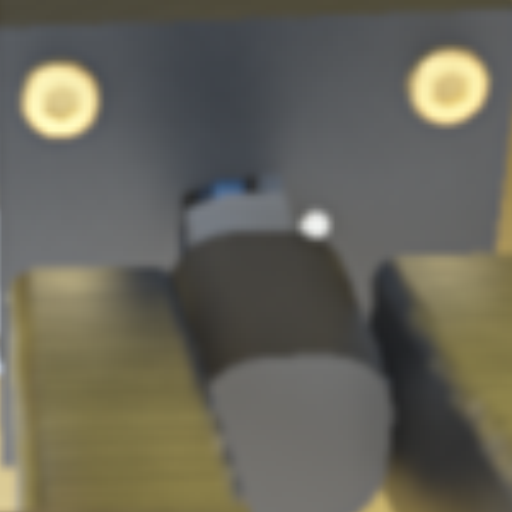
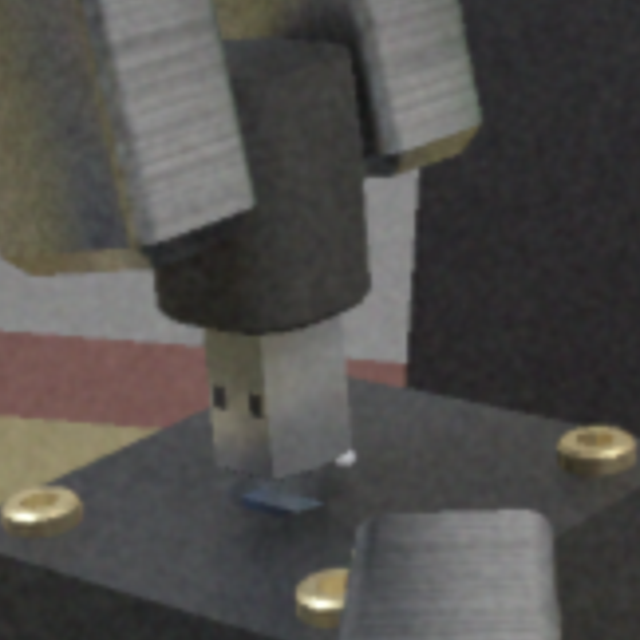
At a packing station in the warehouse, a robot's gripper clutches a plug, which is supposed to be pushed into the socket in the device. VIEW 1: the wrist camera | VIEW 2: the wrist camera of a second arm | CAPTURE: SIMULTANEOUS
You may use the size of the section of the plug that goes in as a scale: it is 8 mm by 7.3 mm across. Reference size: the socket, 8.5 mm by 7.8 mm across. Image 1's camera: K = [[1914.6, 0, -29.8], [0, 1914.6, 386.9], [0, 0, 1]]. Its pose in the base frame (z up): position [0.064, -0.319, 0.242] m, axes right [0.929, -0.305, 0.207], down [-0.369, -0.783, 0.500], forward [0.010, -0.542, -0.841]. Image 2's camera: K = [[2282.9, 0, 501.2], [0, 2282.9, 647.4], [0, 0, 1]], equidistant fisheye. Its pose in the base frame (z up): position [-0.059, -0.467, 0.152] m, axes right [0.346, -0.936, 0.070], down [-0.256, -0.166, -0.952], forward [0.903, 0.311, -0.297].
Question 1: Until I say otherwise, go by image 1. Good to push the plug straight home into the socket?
Yes. It's lined up and straight, so guide it straight in.

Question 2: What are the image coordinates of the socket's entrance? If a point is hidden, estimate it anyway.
[229, 227]

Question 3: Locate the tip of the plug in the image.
[233, 239]

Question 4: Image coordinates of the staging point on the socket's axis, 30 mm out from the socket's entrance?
[285, 429]

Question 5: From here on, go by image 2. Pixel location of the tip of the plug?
[278, 459]

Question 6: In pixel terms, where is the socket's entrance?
[283, 490]

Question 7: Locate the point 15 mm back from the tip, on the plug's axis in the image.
[260, 263]

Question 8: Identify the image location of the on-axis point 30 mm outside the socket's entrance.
[247, 91]

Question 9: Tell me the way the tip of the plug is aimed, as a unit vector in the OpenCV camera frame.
[0.05, 0.89, 0.45]

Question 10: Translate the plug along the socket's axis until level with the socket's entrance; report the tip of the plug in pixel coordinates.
[281, 489]

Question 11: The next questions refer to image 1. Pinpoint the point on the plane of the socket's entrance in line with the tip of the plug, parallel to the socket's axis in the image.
[229, 225]

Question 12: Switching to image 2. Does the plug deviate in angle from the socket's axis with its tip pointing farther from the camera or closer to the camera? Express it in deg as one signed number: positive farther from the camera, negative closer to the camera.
0
